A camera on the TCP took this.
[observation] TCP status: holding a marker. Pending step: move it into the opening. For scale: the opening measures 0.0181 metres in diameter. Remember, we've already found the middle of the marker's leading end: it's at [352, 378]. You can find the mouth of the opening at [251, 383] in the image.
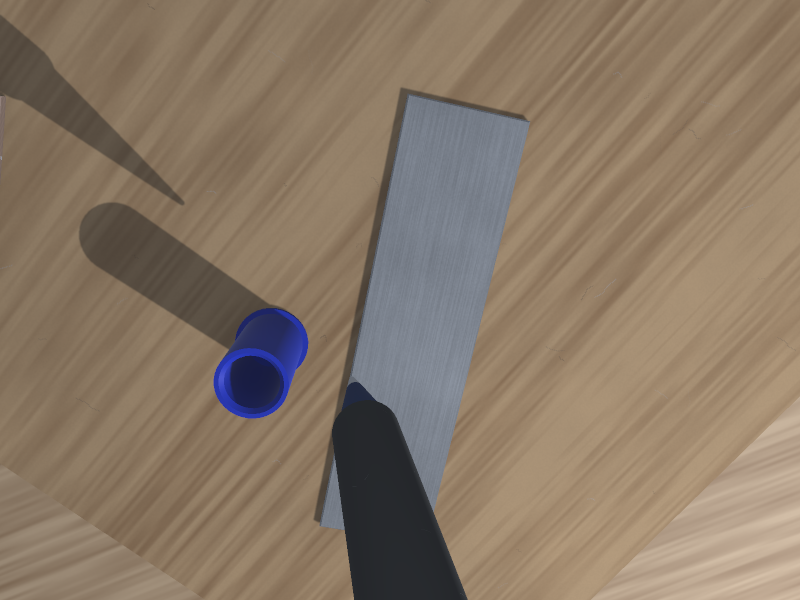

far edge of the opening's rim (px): [244, 408]
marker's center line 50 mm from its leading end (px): [370, 450]
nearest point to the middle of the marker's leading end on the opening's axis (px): [246, 393]
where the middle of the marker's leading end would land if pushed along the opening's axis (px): [352, 370]
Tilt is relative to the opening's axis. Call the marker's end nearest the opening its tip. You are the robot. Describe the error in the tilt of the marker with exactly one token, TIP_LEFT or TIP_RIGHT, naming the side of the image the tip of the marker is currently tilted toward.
TIP_LEFT
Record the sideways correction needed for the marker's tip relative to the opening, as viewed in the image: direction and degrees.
Right, 6°
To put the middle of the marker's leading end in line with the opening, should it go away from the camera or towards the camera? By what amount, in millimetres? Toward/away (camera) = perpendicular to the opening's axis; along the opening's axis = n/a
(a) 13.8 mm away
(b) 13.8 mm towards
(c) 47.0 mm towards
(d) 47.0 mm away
a
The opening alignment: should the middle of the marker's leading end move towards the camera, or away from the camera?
away
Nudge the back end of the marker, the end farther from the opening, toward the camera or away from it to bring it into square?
Away from it
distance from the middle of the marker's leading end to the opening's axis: 32.9 mm
